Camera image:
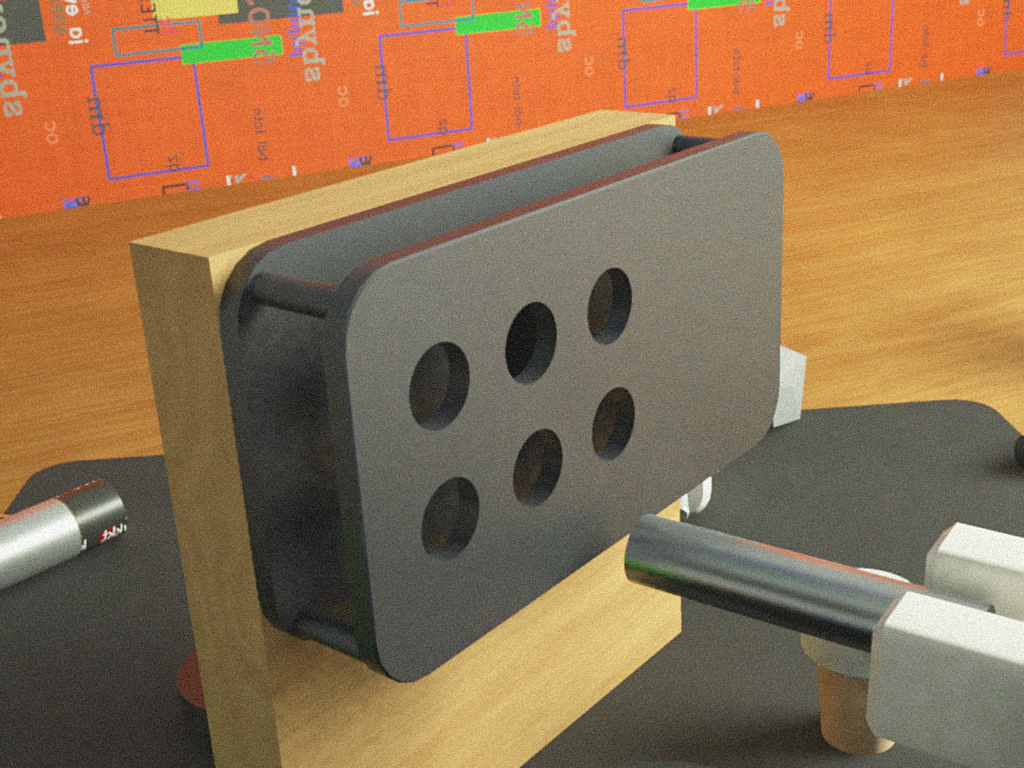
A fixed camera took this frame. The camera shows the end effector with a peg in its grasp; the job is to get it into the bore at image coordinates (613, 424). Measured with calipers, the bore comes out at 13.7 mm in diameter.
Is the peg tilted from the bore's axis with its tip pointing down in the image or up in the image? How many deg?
Down, 1°

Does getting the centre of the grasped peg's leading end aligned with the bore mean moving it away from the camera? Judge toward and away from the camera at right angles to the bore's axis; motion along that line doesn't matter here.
No

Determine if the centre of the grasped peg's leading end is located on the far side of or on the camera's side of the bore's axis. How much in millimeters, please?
Far side, 9.0 mm

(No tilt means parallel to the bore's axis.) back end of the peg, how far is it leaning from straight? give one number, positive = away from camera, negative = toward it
+5°

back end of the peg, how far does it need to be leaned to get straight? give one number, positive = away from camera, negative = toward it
-5°
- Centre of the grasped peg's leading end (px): (641, 548)
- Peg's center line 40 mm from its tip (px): (853, 607)
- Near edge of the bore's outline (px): (594, 417)
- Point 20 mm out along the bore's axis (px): (710, 447)
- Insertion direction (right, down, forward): [-0.78, -0.18, 0.60]
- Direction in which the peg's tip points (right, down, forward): [-0.83, -0.18, 0.52]
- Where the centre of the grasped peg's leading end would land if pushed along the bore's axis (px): (609, 538)
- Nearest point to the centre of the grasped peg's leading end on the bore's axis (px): (646, 432)
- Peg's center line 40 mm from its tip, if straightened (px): (845, 611)
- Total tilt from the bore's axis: 5°
